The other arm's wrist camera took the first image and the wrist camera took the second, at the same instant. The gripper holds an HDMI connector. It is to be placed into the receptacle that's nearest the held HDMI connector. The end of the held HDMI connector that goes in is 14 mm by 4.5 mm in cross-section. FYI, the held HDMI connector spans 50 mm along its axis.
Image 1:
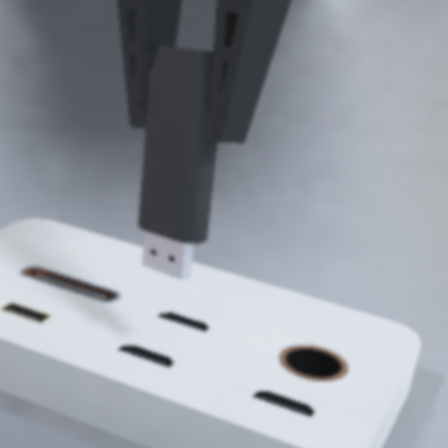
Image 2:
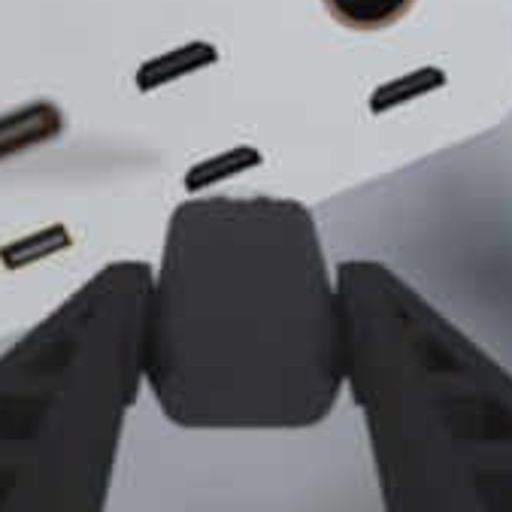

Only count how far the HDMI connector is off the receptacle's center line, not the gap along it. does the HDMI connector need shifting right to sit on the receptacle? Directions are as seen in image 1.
no
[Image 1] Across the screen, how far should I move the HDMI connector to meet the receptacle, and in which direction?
3.0 mm to the left
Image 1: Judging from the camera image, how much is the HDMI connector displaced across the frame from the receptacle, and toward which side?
3.0 mm toward the right
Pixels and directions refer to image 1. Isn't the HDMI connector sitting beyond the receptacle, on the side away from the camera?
Yes
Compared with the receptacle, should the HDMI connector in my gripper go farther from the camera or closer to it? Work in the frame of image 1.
It should go closer to the camera.
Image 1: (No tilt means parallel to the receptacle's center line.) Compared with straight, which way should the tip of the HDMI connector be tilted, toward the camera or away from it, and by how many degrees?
Away from the camera, 11°
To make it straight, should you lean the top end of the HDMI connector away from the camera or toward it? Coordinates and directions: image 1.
toward
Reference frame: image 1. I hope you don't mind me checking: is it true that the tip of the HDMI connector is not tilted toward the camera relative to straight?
No
